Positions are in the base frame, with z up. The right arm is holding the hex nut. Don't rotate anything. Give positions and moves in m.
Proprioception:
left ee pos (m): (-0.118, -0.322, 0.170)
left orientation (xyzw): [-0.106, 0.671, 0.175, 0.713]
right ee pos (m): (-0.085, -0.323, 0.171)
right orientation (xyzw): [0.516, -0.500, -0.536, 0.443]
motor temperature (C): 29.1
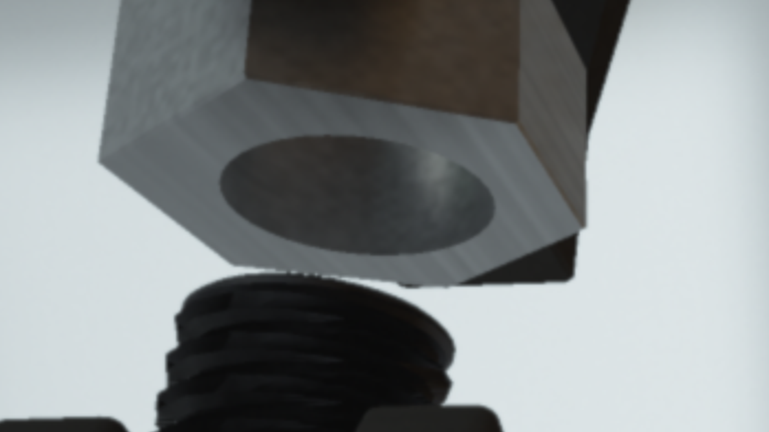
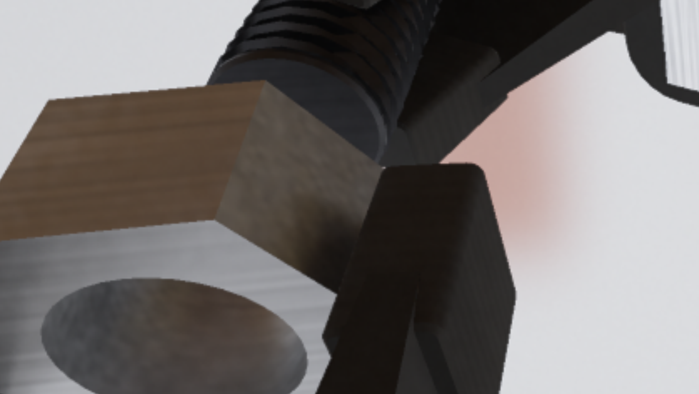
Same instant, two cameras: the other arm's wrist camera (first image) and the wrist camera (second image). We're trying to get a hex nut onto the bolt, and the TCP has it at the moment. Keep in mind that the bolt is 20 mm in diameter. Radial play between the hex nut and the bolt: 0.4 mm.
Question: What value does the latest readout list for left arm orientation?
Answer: [-0.106, 0.671, 0.175, 0.713]
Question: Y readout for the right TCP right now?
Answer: -0.323
